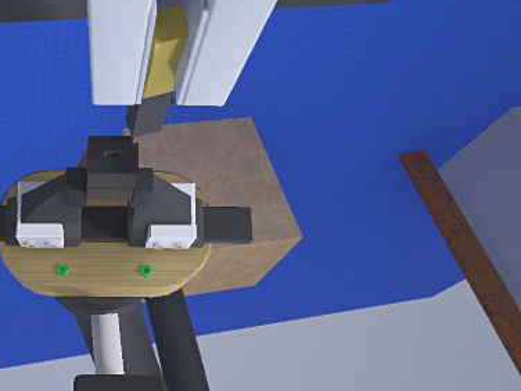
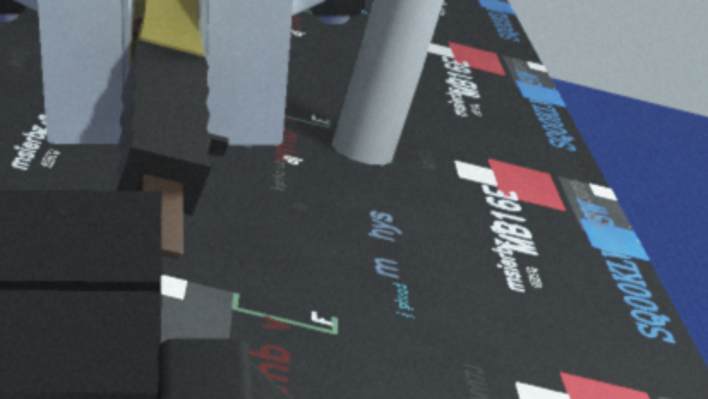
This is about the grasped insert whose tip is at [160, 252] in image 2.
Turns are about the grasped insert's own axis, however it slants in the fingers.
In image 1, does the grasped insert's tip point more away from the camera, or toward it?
away
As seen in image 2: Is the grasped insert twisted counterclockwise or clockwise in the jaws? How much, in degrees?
16 degrees clockwise
